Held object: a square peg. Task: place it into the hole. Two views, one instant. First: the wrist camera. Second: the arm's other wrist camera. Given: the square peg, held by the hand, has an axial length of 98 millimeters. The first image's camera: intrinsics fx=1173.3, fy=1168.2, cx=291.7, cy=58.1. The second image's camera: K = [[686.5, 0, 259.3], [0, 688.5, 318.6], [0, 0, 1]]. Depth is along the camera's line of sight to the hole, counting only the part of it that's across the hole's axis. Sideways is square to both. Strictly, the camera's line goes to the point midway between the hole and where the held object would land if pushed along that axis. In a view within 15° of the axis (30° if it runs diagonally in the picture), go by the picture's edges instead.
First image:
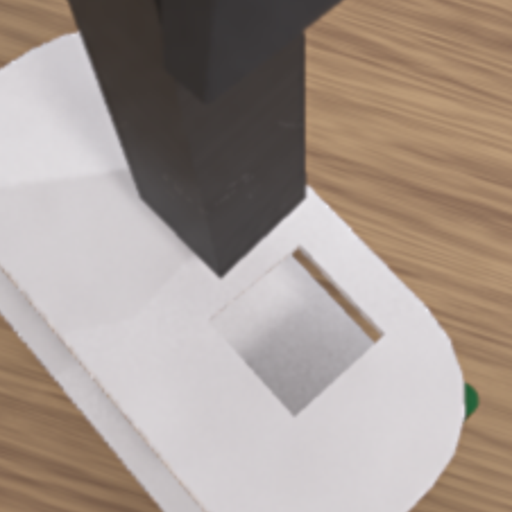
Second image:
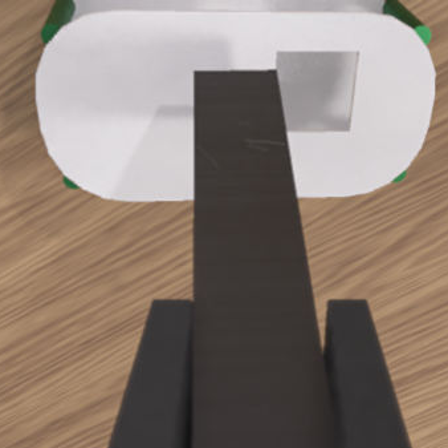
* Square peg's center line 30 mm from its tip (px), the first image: (207, 116)
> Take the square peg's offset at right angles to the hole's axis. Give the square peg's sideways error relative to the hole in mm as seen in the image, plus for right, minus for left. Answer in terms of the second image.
-17.6 mm
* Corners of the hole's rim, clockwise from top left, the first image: (207, 320), (299, 243), (385, 334), (294, 417)
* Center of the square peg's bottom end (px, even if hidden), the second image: (235, 106)
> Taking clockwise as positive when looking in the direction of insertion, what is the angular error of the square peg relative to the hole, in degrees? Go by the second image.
-2°
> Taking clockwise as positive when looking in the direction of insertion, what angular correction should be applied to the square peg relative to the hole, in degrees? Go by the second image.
2°
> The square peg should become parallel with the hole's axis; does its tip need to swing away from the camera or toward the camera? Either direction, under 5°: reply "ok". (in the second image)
Away
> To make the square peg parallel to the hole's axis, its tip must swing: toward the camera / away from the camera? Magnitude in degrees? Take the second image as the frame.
Away, 8°
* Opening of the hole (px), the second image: (314, 93)
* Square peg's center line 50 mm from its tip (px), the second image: (247, 262)
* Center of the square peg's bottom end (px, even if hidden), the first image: (223, 200)
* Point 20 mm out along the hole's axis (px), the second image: (331, 126)
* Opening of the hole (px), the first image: (297, 327)
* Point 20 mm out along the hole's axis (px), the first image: (318, 278)
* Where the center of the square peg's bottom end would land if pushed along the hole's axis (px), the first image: (217, 229)
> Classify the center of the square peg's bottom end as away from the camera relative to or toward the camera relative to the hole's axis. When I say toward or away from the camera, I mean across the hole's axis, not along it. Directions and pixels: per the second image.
Toward
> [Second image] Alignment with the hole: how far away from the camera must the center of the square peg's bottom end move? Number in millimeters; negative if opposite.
8.6
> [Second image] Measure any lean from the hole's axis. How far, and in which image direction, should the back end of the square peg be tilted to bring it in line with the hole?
6° to the right
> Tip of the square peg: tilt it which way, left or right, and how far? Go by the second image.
6° to the left
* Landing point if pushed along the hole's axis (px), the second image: (231, 88)
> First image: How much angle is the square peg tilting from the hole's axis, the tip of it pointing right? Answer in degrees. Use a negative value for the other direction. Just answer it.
7
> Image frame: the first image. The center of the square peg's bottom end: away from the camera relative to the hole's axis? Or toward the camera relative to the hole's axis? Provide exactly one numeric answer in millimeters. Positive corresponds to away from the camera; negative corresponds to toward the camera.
11.3
